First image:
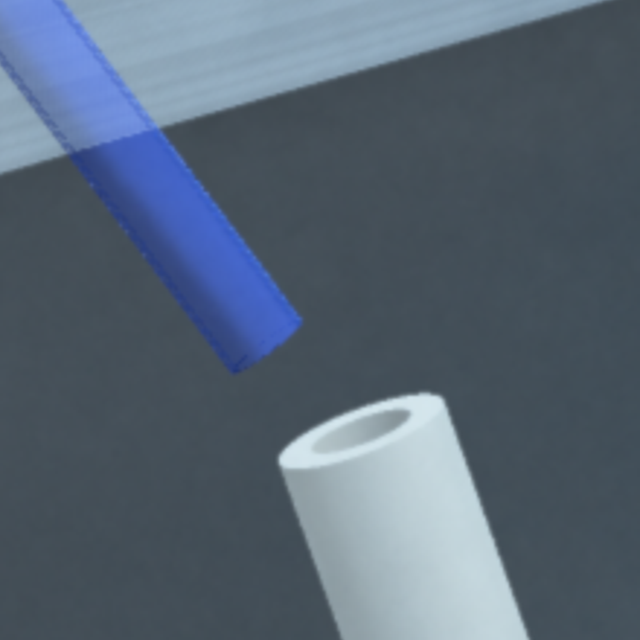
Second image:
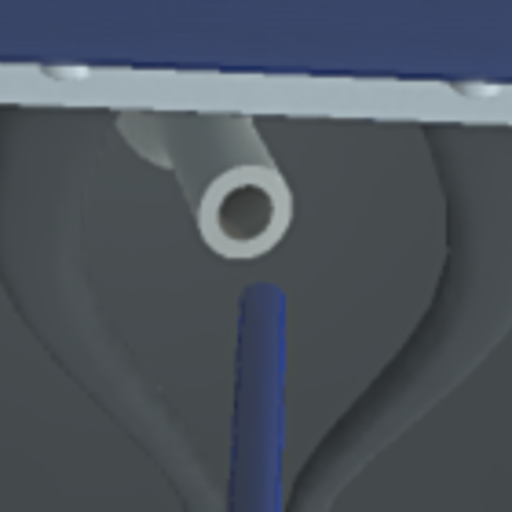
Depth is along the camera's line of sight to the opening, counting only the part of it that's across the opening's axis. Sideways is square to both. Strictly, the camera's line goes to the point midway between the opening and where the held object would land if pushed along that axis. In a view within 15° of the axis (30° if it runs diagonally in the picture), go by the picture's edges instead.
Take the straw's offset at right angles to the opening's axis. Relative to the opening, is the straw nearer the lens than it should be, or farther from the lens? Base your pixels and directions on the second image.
Farther
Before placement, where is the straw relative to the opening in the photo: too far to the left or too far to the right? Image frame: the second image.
It's too far to the left.
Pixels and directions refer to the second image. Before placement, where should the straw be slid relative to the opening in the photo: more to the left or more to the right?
It should be slid more to the right.
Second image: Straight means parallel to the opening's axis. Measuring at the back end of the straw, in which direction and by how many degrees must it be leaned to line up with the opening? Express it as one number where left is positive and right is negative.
-17°
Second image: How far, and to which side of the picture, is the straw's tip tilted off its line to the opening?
17° to the right
